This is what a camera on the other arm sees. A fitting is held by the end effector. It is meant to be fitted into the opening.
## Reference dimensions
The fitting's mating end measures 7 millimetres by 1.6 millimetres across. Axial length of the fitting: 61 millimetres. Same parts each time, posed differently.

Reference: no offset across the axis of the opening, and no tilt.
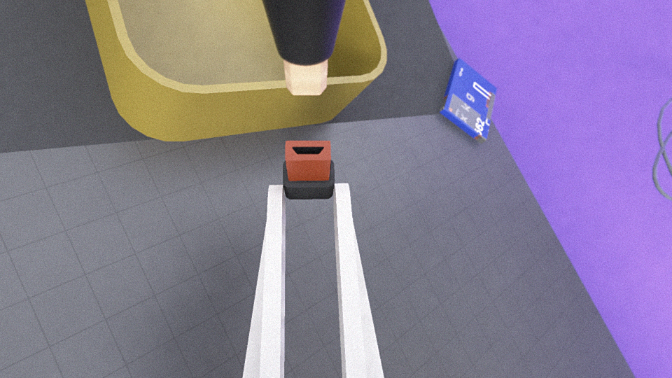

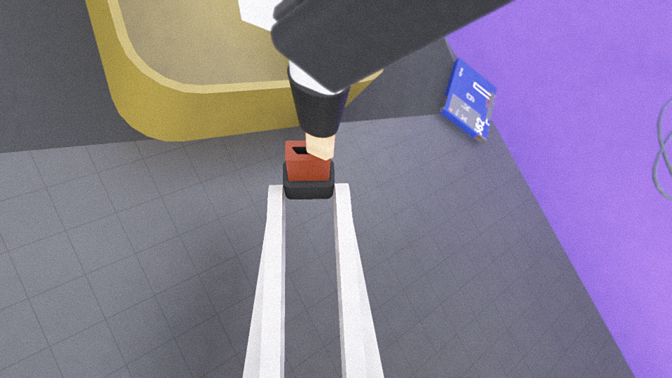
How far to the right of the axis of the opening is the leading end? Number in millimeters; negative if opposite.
2
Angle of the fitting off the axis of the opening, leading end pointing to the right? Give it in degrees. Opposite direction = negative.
0
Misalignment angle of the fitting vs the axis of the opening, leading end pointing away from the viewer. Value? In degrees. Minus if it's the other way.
-7
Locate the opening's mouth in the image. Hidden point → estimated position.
(308, 150)
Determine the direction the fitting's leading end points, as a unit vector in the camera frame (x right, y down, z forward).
[-0.04, 0.46, 0.89]

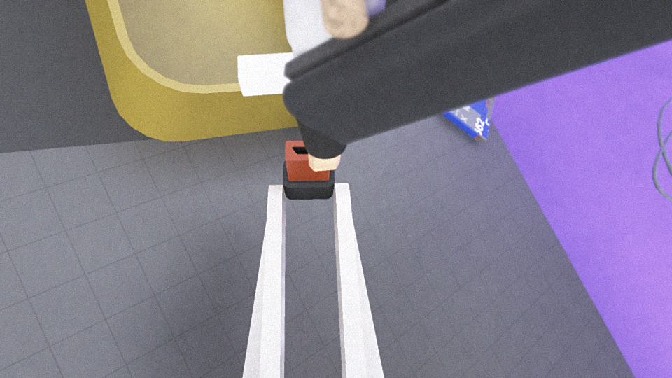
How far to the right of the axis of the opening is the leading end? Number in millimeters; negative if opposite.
4
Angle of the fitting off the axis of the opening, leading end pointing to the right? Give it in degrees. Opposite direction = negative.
0
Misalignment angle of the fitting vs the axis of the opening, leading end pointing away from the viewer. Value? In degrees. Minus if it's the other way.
0
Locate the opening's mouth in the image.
(308, 150)
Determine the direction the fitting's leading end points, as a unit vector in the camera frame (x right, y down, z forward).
[-0.04, 0.35, 0.94]

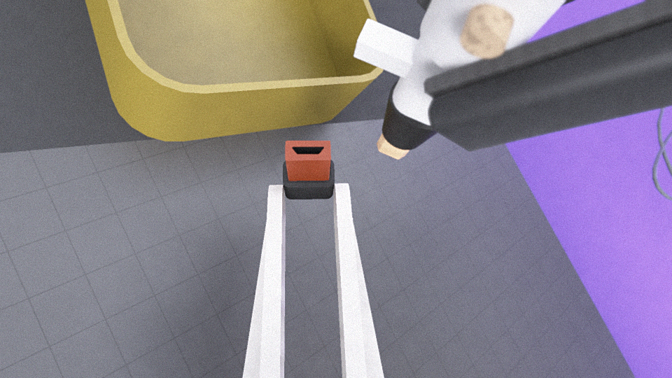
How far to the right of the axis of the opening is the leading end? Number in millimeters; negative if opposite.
18
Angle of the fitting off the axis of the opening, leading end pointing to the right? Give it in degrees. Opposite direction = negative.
-4
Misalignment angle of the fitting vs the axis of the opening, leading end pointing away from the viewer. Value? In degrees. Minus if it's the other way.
6
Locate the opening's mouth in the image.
(308, 150)
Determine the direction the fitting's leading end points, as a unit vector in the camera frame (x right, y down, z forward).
[-0.09, 0.24, 0.97]

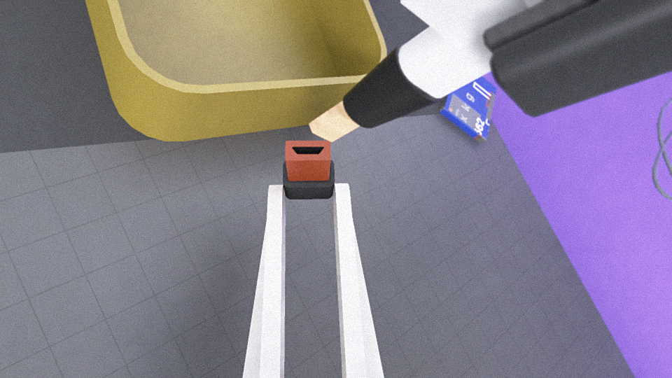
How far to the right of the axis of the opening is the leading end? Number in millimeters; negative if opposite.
3
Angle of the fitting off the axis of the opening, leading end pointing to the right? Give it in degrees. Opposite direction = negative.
-35
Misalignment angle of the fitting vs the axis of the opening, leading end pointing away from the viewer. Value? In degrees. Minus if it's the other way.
1
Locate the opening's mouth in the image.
(308, 150)
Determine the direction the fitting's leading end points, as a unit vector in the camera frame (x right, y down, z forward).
[-0.61, 0.27, 0.75]

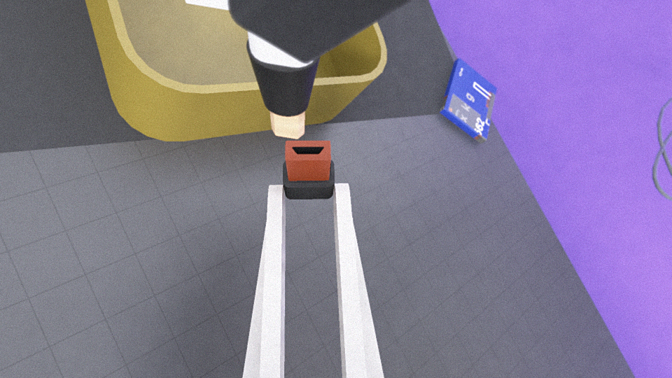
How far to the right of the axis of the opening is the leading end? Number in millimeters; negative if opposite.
-4
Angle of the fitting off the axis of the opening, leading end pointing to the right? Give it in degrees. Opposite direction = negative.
-2
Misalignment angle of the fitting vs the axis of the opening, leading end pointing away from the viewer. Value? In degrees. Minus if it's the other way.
-3
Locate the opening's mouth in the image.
(308, 150)
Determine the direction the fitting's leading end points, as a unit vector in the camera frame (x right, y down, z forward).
[-0.08, 0.41, 0.91]

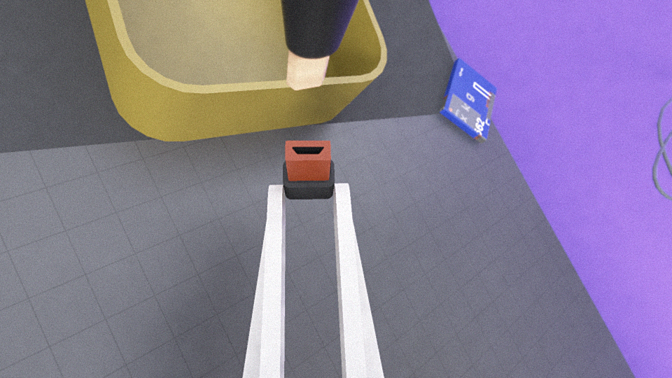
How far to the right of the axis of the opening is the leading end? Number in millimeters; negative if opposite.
0
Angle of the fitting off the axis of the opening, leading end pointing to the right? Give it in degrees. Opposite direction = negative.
-6
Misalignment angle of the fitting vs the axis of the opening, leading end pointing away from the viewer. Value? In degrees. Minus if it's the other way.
1
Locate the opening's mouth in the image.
(308, 150)
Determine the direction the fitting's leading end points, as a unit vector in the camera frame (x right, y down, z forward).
[-0.14, 0.34, 0.93]

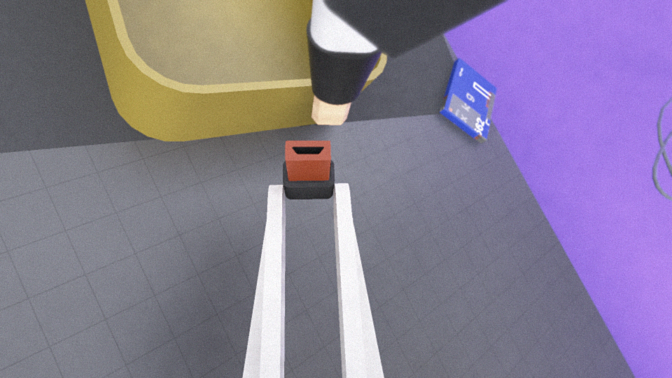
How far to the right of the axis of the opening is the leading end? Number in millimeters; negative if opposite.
4
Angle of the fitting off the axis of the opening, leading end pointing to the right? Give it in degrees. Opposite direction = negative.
-4
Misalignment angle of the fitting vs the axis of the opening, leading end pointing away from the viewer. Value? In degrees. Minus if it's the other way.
0
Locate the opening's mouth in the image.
(308, 150)
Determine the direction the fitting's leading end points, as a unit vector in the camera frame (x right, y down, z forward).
[-0.11, 0.34, 0.93]
